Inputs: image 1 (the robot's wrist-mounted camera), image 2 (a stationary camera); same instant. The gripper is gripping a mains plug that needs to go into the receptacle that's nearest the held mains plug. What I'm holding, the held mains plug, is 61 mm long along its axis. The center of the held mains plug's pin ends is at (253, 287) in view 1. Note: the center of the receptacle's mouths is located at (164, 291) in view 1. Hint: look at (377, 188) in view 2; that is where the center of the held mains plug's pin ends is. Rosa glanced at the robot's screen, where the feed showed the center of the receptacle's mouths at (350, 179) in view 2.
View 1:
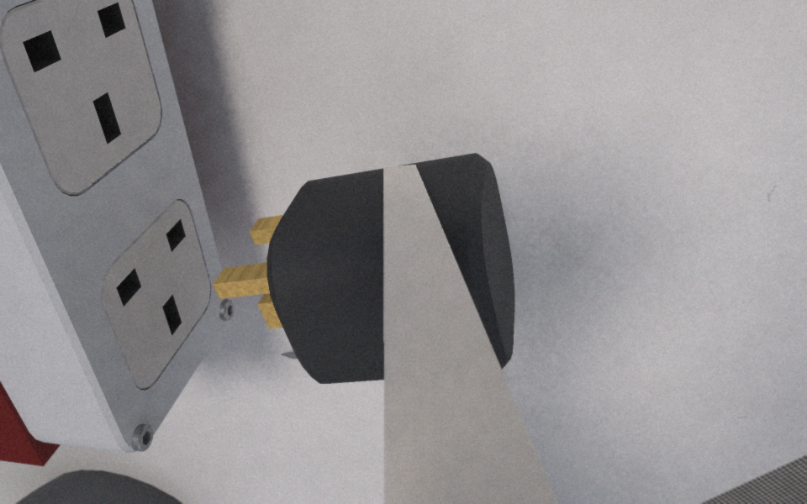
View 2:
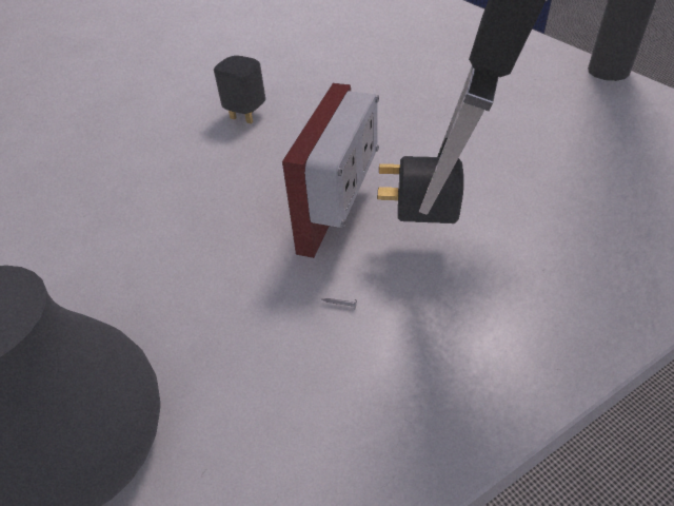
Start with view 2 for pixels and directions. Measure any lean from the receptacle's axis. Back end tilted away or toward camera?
away

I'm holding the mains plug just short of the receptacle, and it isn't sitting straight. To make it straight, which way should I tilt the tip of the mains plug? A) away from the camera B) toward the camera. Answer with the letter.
A

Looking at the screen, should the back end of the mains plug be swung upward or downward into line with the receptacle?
downward

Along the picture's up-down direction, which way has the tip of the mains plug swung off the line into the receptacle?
Downward

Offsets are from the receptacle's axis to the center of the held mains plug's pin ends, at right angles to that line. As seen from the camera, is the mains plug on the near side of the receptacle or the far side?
far

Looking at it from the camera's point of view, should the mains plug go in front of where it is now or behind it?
front

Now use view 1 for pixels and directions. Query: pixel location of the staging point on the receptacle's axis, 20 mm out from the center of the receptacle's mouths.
(240, 297)

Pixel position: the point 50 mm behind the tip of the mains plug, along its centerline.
(451, 264)

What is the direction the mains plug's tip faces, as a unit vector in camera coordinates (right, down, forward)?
[-0.96, 0.12, 0.27]

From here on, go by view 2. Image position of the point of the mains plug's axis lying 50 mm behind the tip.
(444, 190)

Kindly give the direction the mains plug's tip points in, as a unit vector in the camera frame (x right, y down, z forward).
[-0.99, -0.05, 0.09]

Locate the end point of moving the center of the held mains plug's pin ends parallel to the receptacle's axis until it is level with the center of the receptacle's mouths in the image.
(350, 183)

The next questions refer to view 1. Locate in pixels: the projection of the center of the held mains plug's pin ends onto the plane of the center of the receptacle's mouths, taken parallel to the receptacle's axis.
(172, 281)

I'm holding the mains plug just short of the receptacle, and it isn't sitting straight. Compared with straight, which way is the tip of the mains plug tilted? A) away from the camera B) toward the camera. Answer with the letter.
A

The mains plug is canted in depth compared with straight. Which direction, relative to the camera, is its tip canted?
Away from the camera
